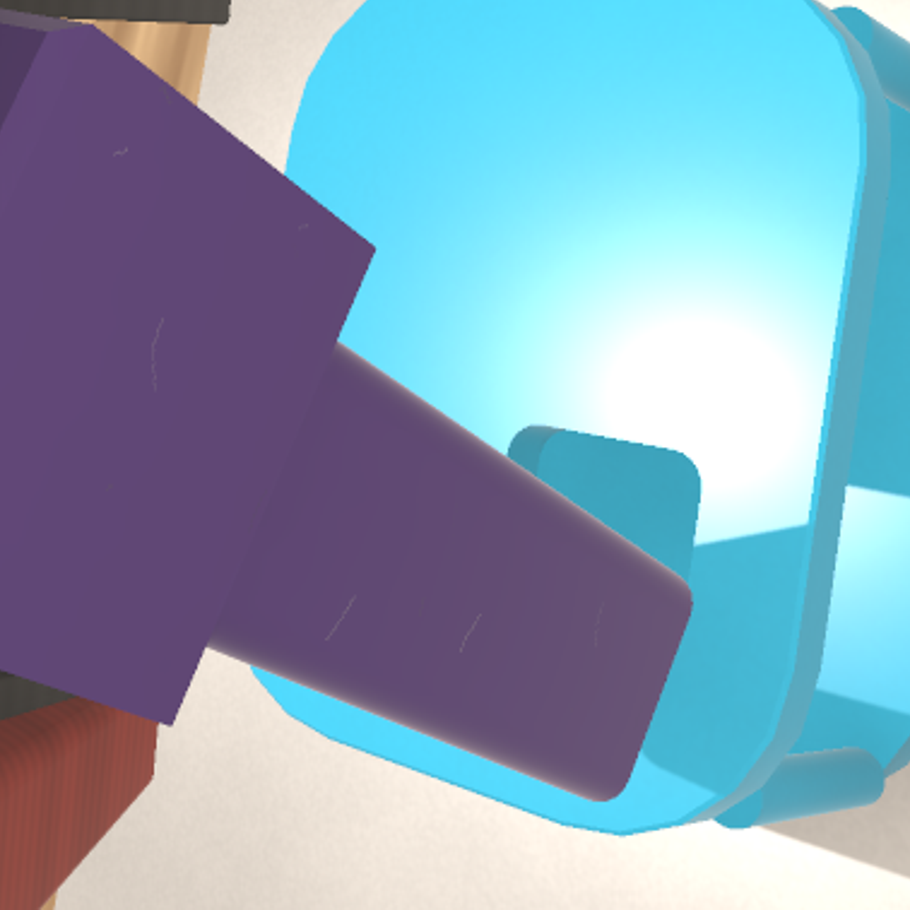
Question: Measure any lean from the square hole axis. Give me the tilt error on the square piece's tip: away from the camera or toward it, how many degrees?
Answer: Away from the camera, 6°

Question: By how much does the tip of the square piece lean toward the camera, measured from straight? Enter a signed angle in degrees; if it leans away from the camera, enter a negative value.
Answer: -6°

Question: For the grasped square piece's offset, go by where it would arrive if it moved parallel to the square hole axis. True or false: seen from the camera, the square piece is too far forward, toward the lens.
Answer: True

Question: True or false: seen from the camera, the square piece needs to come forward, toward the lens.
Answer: False

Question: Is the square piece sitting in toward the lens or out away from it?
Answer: in

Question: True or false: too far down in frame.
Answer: True

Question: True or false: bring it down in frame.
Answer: False

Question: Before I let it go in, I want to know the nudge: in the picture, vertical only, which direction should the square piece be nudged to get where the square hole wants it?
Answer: Up

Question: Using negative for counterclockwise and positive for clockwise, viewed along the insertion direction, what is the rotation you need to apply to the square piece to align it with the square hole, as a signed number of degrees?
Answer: -6°

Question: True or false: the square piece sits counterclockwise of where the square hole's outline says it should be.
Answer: False.

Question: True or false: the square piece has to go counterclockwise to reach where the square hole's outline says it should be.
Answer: True.

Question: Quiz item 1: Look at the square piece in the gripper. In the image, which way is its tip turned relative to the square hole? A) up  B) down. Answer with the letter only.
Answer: B
